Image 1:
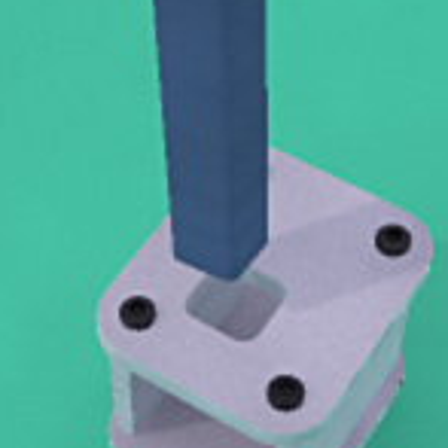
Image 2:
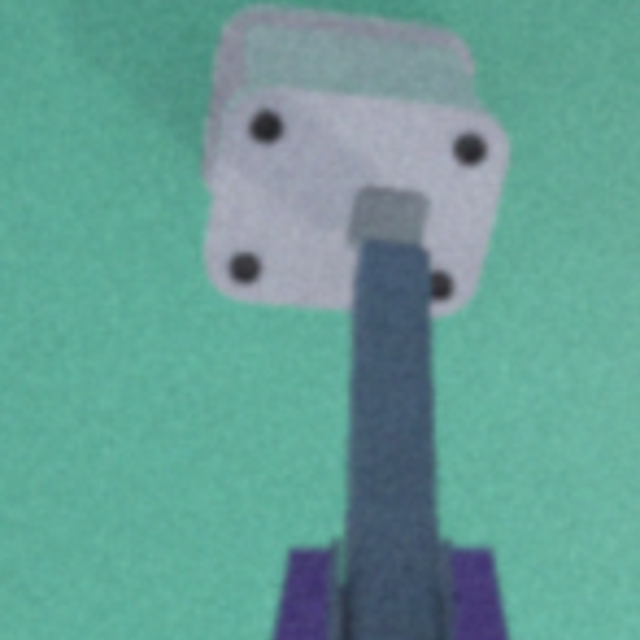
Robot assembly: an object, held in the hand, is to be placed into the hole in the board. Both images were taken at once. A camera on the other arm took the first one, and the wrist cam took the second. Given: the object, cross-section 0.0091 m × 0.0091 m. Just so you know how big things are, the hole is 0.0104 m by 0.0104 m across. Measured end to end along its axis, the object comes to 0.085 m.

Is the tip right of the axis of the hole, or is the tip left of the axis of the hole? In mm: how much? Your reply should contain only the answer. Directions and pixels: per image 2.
Left, 1.1 mm

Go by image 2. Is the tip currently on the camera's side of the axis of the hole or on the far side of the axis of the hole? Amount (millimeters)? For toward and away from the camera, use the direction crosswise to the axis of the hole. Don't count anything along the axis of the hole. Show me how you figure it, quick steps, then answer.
Image 2: tip at (390, 268), hole at (388, 222)
Image 1: tip at (220, 249), hole at (235, 299)
Let g be the gap along the axis, d the offset away from image 2's camera, and s the offset to the right in image 2
s ≈ -1.1 mm
In image 2 it looks 5.9 mm out along the axis: 0.48 g + 0.88 d = 5.9
In image 1 it looks -2.0 mm across the axis (right is positive): -0.99 d - 0.13 s = -2.0
Solving: g = 8.3 mm, d = 2.2 mm
Answer: Far side, 2.2 mm

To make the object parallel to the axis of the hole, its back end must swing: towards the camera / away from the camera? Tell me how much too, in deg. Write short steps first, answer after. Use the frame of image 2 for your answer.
If it were straight, the object would be seen about 30° from end-on
It's seen about 35° from end-on
Its back end leans 35 - 30 = 5° away from the camera, so its tip points towards the camera
Answer: Towards, 5 degrees

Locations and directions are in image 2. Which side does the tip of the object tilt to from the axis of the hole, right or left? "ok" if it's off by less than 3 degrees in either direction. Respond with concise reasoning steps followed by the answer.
Tip at (390, 268)
50 mm back along its center line: (390, 542)
If it were straight, that would be at (446, 506)
The difference has a component of 63.1 px left
At about 9.52 px/mm, that's 63.1 / 9.52 = 6.6 mm
Its back end leans asin(6.6 / 50) = 8° that way, so its tip points right
Answer: Right

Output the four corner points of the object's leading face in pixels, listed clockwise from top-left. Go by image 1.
(210, 217), (268, 240), (232, 284), (173, 258)

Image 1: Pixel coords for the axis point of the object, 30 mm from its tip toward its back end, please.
(212, 46)

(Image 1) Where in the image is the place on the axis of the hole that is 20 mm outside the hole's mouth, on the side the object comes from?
(240, 198)

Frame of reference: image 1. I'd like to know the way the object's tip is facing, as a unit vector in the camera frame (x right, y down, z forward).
[0.06, 0.67, 0.74]

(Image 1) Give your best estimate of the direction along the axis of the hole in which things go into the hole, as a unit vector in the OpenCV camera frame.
[0.02, 0.55, 0.83]

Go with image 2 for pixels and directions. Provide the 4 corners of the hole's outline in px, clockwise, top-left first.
(356, 184), (433, 192), (418, 259), (343, 252)

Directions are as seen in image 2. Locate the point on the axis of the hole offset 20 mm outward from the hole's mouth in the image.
(406, 298)

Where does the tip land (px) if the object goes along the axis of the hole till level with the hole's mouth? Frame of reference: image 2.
(383, 238)

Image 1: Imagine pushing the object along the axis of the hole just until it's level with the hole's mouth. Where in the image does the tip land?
(219, 289)

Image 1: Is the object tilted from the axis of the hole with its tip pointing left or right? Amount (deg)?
Right, 3 degrees
